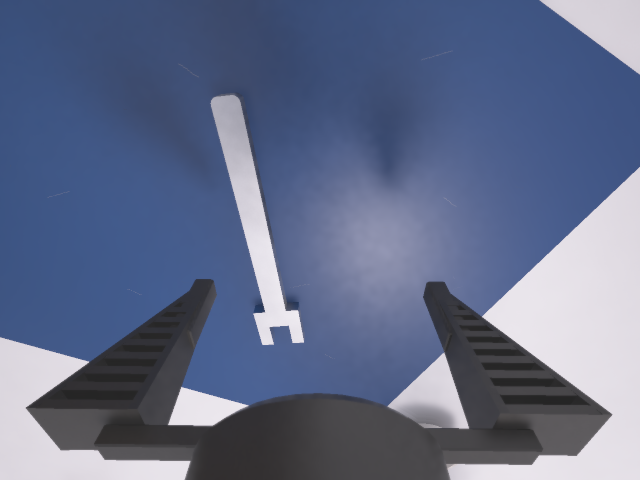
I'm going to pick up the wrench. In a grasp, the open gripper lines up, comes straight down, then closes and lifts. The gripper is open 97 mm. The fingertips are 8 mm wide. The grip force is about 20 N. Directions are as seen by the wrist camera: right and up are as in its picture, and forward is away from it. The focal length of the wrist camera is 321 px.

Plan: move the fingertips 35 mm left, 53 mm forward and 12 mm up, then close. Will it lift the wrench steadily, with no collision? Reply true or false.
true

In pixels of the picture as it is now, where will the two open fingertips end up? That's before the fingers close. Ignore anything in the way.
(187, 255) and (341, 257)
